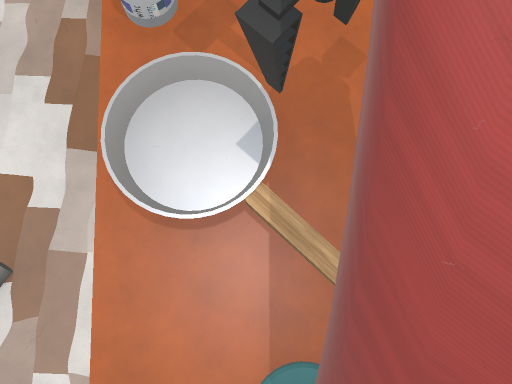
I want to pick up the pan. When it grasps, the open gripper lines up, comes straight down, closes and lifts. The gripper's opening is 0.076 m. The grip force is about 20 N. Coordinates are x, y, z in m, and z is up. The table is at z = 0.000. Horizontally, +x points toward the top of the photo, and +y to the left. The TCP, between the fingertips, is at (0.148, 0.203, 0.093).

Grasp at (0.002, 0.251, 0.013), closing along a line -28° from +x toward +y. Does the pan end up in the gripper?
No
